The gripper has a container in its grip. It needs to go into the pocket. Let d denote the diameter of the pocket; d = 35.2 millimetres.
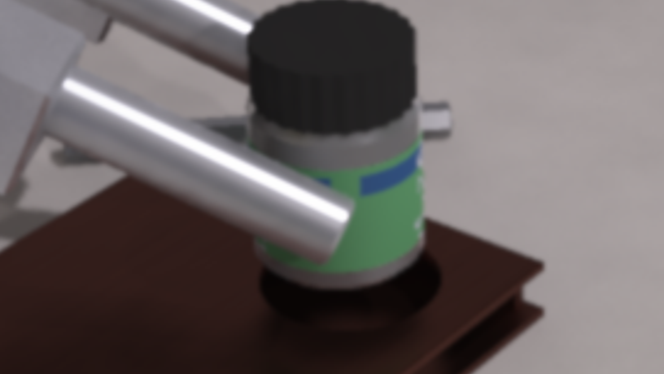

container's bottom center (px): (339, 247)
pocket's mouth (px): (350, 278)
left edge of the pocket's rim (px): (258, 281)
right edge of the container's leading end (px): (412, 245)
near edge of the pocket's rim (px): (352, 330)
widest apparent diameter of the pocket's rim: 184 px
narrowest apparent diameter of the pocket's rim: 99 px
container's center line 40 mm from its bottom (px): (332, 61)
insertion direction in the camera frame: [-0.03, 0.84, 0.55]
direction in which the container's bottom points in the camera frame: [-0.03, 0.83, 0.56]
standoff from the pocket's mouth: 0.0074 m
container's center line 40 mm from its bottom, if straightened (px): (332, 60)
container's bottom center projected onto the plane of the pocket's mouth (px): (340, 280)
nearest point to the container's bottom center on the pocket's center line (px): (349, 246)
